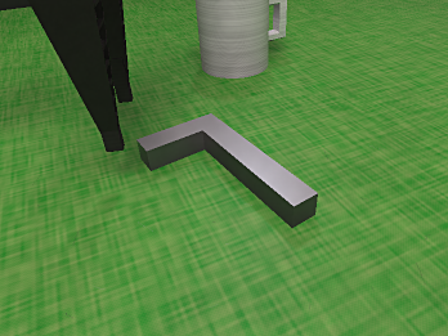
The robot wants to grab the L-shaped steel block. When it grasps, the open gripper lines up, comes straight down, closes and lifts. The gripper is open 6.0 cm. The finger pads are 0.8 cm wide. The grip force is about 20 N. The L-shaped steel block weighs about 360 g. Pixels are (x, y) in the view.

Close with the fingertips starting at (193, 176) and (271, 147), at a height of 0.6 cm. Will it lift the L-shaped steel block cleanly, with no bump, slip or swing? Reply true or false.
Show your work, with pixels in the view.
Way in: clear.
The fingers overlap it by 1.1 cm from their tips.
Width at the pads: 1.7 cm
Once gripped, the pads press on it head-on.
Weight: about 360 g
Center of mass: (224, 156), 0.9 cm horizontally from the middle of where it's gripped
The pads can hold that.
Answer: true
